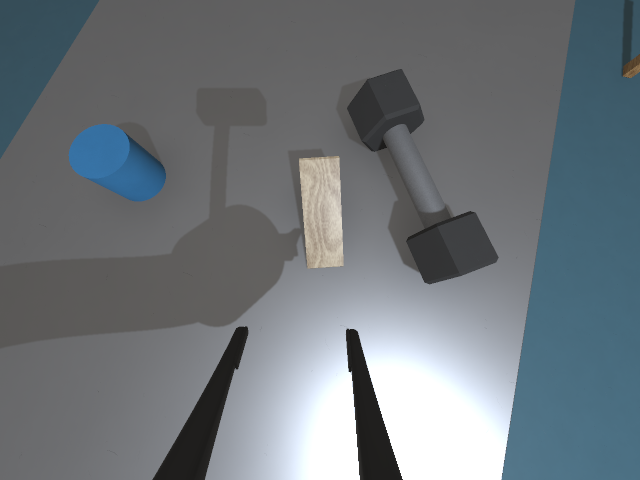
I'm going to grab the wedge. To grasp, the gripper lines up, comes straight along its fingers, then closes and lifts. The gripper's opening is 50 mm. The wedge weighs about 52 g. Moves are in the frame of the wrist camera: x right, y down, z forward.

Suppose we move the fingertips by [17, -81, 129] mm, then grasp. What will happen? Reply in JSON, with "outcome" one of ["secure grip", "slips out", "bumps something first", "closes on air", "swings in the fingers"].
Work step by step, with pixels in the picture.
Open fingertips: [300, 204] and [350, 205]
Their height above the table: 9 mm
Way in: clear.
The fingers overlap it by 25 mm from their tips.
Width at the pads: 36 mm
Once gripped, the pads press on it head-on.
Weight: about 52 g
Center of mass: [321, 204]
The pads can hold that.
Answer: {"outcome": "secure grip"}

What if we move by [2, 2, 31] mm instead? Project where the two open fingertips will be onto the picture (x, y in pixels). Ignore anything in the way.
[264, 315] and [343, 317]

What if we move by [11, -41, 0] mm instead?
[269, 249] and [367, 251]

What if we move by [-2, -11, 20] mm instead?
[253, 298] and [338, 300]

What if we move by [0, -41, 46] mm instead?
[266, 247] and [339, 249]
